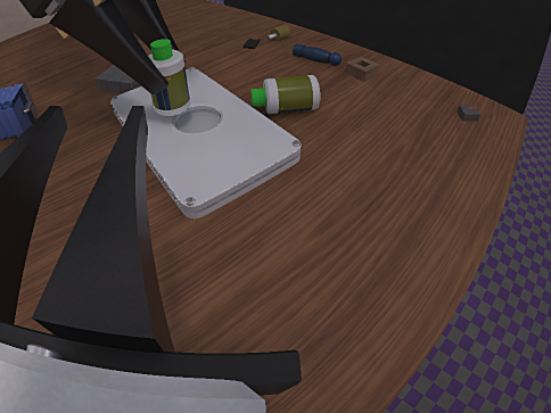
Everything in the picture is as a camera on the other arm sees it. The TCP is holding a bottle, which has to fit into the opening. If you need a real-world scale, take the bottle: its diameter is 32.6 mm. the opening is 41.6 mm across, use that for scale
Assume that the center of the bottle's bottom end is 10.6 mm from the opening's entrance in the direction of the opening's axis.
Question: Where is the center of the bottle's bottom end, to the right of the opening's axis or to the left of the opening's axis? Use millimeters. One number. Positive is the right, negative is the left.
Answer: -20
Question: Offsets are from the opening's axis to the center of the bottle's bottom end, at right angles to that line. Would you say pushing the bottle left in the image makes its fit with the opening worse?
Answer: Yes
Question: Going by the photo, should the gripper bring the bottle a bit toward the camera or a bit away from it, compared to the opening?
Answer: A bit toward the camera, 8 mm.
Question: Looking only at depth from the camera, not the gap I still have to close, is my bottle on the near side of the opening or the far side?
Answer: It's on the far side.
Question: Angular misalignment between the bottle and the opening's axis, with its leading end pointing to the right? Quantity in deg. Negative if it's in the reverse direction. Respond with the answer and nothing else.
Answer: 0
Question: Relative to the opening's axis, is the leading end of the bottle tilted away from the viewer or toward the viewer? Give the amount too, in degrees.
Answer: 0°
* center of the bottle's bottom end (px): (172, 106)
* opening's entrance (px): (197, 117)
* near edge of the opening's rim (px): (200, 131)
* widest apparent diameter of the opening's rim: 47 px
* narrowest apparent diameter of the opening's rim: 27 px
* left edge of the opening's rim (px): (174, 121)
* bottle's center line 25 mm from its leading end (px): (167, 82)
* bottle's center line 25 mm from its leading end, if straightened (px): (167, 82)
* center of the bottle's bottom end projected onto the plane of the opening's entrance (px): (174, 116)
